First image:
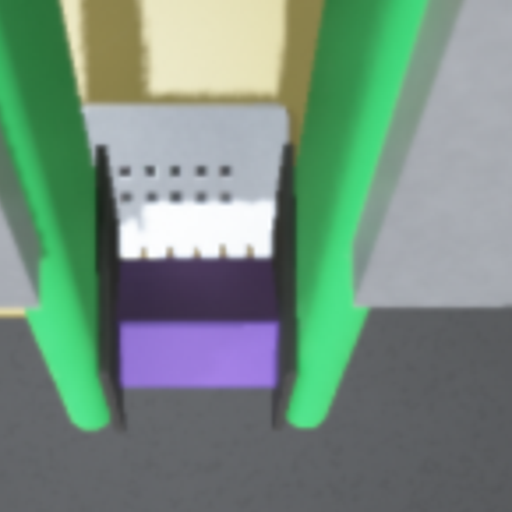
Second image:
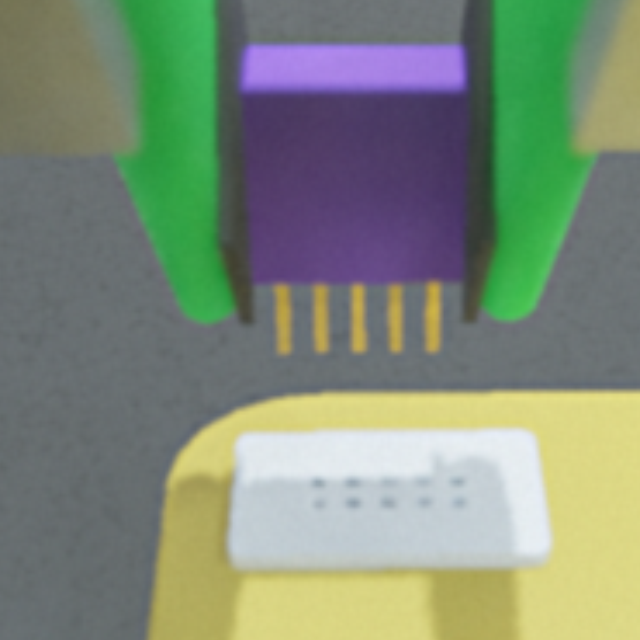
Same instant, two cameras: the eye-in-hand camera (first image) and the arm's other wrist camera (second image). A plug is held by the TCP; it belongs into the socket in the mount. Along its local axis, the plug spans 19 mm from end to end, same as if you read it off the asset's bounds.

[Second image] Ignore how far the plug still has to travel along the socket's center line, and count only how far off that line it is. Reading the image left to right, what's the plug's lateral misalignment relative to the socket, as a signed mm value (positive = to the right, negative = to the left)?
-2 mm
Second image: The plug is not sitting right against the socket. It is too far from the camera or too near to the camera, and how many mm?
Too far from the camera, by 3 mm.
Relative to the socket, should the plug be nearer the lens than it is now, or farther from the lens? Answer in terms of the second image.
Nearer
